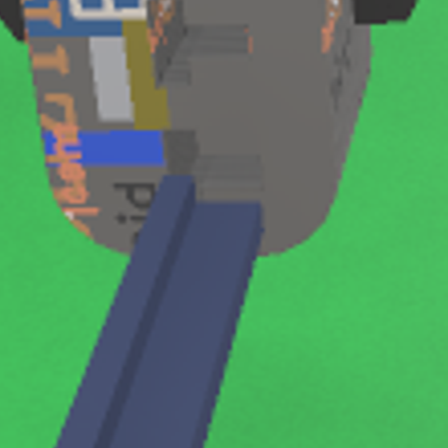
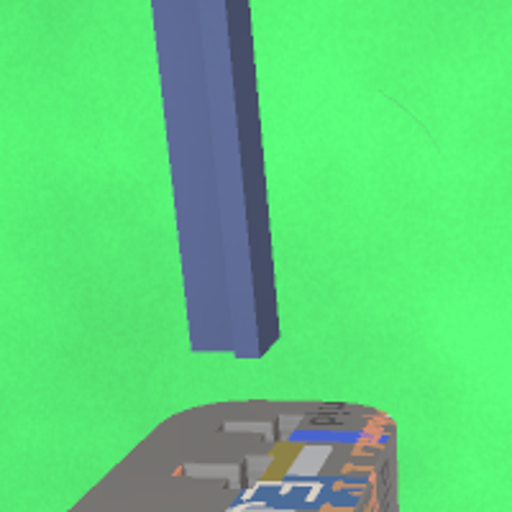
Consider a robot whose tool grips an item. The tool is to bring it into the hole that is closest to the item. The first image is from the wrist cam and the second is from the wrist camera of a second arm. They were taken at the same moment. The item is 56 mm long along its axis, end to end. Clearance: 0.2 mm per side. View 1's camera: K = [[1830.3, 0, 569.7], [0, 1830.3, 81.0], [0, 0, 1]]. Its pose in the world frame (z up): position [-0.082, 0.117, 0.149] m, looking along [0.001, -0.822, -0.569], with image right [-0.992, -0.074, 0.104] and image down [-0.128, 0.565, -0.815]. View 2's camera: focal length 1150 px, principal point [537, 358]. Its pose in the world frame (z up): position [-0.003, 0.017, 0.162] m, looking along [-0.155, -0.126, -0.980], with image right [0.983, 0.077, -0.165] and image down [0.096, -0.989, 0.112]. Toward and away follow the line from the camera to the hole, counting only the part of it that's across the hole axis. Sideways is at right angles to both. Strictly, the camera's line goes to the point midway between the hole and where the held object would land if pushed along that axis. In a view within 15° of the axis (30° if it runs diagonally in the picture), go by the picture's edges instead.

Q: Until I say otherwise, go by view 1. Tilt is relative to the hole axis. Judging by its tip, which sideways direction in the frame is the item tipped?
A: Left

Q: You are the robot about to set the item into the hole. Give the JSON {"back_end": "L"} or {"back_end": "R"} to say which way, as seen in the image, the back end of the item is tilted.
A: {"back_end": "R"}

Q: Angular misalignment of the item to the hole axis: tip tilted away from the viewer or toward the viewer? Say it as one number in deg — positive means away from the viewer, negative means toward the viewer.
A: 1

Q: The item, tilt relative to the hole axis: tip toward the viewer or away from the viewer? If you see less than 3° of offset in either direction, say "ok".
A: ok

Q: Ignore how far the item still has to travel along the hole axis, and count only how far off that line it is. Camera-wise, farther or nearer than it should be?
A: Nearer

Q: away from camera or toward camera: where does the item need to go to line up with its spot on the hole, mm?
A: away from camera, 1.1 mm

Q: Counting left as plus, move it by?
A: 1.5 mm
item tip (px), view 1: [215, 216]
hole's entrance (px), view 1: [213, 172]
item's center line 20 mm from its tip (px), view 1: [171, 348]
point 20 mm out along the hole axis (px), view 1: [164, 290]
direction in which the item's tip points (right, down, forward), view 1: [-0.02, -0.42, 0.91]
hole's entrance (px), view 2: [256, 426]
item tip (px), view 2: [233, 348]
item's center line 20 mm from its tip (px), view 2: [212, 154]
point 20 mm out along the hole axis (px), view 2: [244, 241]
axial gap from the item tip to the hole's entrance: 8.8 mm
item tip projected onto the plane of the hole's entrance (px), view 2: [238, 427]
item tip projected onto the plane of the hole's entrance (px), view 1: [234, 168]
